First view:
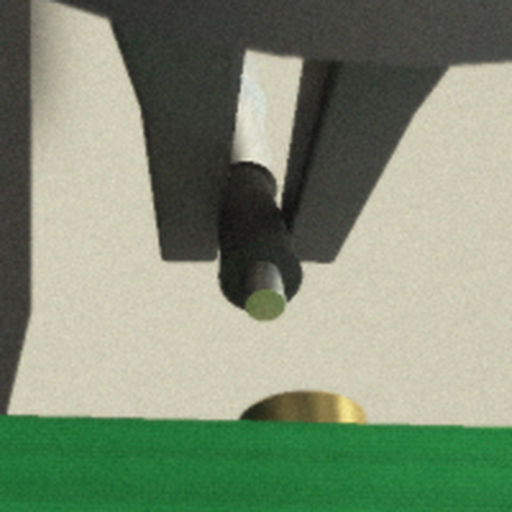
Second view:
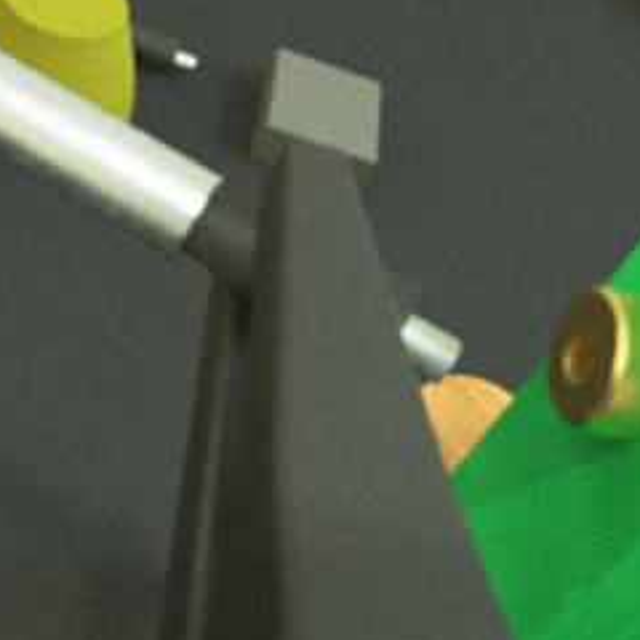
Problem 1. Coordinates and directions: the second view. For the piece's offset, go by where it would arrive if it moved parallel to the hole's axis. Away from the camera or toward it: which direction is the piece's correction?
Toward the camera.

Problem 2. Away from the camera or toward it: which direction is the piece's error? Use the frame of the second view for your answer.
Away from the camera.

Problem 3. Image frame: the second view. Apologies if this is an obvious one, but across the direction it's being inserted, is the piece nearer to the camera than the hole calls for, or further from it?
further

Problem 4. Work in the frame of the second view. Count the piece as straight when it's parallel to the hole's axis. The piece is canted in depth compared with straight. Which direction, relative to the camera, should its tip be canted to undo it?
Away from the camera

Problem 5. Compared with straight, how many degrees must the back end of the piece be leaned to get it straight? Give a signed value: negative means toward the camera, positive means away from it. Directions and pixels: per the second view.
-16°

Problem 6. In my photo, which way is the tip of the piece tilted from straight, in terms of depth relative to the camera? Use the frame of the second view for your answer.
Toward the camera

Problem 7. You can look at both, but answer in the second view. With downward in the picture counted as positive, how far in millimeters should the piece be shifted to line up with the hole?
-3.0 mm

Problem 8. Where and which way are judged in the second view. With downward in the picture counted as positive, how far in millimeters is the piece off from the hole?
+3.0 mm

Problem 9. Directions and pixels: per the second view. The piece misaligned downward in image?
Yes

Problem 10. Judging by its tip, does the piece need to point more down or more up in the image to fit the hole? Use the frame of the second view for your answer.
up

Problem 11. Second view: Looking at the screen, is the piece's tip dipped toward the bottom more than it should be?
Yes
